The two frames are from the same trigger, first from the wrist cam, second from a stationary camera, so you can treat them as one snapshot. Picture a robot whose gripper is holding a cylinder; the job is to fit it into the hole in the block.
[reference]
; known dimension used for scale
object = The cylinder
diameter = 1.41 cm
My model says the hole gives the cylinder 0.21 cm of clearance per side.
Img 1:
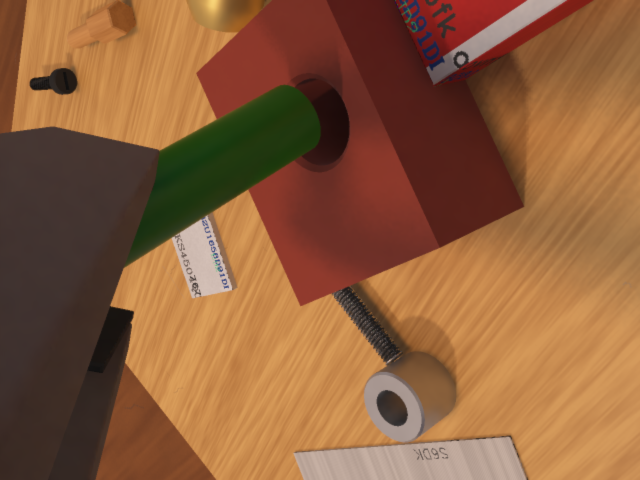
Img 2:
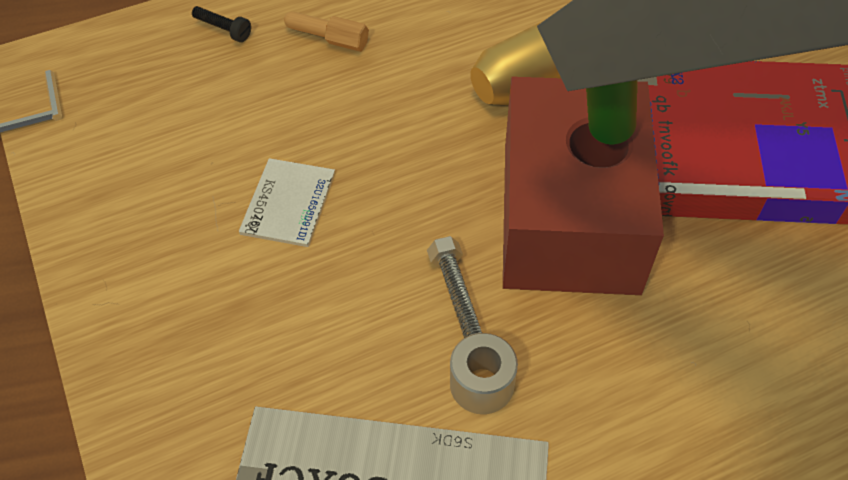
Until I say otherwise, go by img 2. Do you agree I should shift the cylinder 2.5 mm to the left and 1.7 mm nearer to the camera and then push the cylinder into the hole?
No. Tilt the cylinder's rear end 7° to the right and 14° further from the camera, pivoting on its leading end. Then make that move, and guide it straight in.
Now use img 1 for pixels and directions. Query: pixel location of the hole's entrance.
(312, 123)
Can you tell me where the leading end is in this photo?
(294, 118)
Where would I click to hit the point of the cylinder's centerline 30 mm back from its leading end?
(177, 186)
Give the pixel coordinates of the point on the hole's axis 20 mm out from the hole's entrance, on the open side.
(241, 140)
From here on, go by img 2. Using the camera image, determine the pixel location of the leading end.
(612, 123)
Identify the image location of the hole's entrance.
(599, 141)
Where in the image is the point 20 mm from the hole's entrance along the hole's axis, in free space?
(609, 96)
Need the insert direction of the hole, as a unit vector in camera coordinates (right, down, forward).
[0.01, 0.56, 0.83]
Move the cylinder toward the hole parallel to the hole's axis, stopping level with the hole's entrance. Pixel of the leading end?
(608, 139)
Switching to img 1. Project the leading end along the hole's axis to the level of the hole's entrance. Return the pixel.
(318, 112)
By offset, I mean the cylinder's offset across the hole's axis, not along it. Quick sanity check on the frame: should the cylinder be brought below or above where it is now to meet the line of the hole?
Below
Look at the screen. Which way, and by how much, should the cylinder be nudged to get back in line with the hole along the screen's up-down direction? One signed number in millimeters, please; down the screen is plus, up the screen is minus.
+1.8 mm
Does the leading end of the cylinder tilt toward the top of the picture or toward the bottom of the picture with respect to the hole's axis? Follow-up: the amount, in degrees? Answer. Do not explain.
up, 14°
